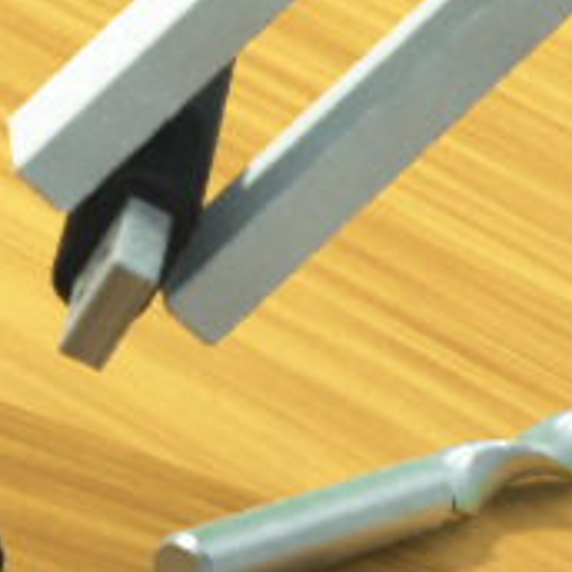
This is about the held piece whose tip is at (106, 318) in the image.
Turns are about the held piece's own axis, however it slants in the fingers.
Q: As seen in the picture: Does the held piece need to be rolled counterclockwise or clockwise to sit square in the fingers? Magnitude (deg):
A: 18° clockwise
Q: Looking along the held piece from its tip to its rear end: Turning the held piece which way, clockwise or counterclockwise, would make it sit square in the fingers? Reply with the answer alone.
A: Clockwise
